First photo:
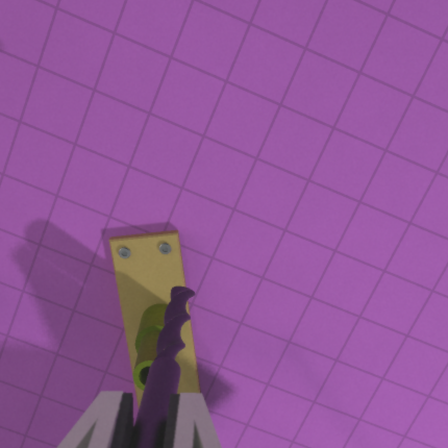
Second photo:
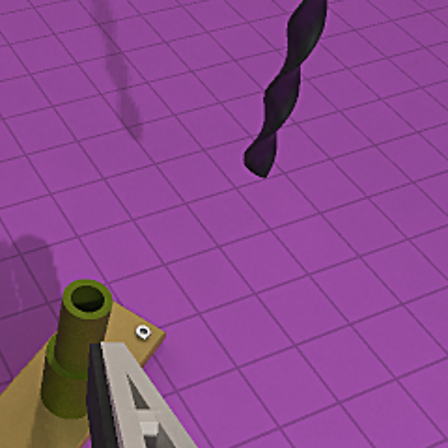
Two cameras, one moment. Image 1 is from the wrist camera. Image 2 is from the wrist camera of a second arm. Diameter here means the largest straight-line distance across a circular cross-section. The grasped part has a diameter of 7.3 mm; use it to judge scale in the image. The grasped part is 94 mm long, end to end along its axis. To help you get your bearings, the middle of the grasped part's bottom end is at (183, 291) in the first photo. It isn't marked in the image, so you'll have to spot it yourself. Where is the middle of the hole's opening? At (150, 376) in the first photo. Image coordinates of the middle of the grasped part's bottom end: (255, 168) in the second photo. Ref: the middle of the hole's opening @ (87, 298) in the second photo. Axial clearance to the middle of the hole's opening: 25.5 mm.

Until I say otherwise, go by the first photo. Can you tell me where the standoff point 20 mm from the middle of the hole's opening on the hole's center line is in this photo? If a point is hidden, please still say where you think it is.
(144, 406)

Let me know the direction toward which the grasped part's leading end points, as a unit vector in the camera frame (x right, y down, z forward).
[0.04, -0.34, 0.94]

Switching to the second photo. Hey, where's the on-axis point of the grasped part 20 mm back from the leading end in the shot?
(278, 103)

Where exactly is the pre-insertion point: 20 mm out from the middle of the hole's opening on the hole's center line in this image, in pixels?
(98, 246)

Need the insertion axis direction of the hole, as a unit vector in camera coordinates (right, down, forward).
[-0.05, 0.67, 0.74]

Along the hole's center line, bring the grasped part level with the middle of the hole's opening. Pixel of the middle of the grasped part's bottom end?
(229, 237)

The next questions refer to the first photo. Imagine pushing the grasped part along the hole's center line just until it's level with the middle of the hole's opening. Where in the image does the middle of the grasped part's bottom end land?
(187, 262)

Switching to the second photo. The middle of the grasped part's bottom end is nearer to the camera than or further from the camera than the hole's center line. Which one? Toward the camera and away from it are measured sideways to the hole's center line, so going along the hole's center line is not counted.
further

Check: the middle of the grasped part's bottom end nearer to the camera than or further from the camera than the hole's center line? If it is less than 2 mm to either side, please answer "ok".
further

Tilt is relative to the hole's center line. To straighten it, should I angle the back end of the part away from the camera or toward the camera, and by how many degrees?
Toward the camera, 2.0 degrees

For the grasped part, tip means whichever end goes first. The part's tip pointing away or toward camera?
toward

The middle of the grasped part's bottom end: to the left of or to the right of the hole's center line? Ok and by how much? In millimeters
right, 29.8 mm

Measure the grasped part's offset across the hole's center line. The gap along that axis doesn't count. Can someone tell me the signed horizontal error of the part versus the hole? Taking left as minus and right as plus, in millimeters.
+29.8 mm

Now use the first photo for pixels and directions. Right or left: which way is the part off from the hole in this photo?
It's off to the right.

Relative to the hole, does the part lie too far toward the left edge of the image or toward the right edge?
It lies too far toward the right edge.
